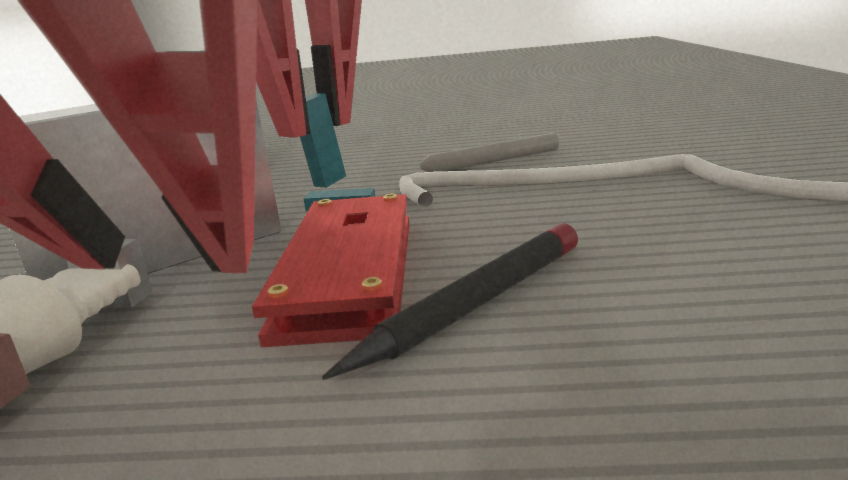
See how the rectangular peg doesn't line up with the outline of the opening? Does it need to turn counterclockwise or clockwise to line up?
counterclockwise

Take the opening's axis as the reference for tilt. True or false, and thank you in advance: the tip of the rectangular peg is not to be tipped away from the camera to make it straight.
True

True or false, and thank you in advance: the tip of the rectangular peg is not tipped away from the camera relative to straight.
False

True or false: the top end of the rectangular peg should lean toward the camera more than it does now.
False

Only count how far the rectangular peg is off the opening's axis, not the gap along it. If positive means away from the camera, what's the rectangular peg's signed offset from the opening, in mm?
+6.8 mm

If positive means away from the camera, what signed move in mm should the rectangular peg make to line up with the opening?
-6.8 mm

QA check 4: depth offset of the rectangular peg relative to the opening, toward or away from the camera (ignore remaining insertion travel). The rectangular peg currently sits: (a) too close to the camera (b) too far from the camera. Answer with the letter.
b

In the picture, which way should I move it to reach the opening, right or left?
right

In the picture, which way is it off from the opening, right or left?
left

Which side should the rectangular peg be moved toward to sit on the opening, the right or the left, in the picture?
right

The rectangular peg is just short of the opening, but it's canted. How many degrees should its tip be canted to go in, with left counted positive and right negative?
+6°

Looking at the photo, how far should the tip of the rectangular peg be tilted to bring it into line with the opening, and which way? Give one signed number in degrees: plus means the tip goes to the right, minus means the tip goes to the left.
-6°

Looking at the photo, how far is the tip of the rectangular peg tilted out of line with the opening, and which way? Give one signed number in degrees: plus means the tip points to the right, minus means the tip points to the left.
6°
